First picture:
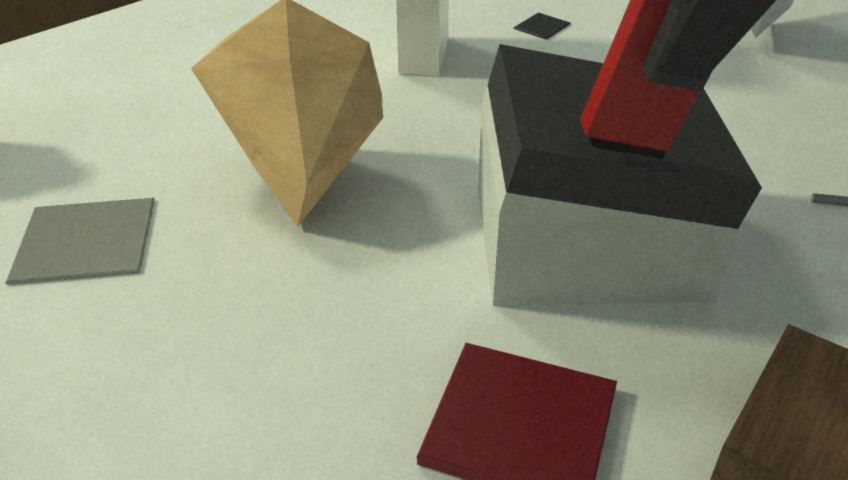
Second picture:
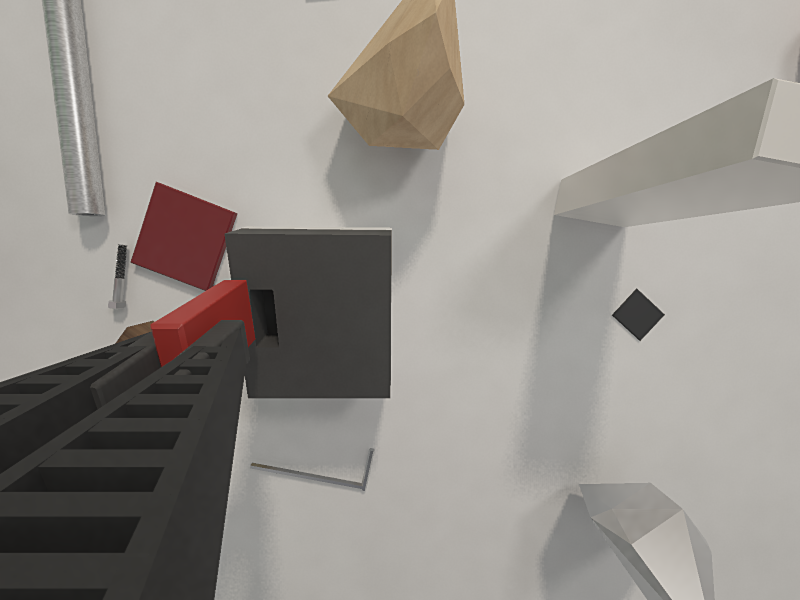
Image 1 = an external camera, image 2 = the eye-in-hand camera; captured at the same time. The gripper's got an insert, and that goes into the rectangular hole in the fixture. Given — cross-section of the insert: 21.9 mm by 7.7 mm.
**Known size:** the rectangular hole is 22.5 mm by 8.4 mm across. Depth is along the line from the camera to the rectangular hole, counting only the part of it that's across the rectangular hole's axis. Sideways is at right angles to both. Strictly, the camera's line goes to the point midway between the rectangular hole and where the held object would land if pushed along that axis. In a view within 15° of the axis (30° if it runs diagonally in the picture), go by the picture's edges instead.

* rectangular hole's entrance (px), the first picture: x=631, y=145
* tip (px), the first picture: x=623, y=137
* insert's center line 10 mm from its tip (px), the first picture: x=639, y=102
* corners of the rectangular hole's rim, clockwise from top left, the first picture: x=586, y=129, x=667, y=143, x=676, y=161, x=592, y=147
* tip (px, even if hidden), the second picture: x=240, y=309
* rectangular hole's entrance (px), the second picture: x=264, y=319
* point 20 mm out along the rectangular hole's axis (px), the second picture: x=242, y=343
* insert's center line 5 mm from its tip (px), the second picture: x=234, y=315
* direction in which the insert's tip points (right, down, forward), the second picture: [0.00, -0.34, 0.94]
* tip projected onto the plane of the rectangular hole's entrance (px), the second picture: x=246, y=304
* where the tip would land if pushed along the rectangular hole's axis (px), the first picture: x=615, y=154
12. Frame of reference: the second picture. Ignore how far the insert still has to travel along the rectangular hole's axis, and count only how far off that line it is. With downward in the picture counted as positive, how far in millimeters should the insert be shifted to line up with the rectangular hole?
+6 mm
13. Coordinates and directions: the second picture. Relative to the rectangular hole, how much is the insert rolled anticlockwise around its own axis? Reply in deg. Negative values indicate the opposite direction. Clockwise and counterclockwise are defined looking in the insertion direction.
1
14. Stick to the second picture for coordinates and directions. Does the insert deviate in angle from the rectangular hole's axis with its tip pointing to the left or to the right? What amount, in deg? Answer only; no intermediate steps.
1° right
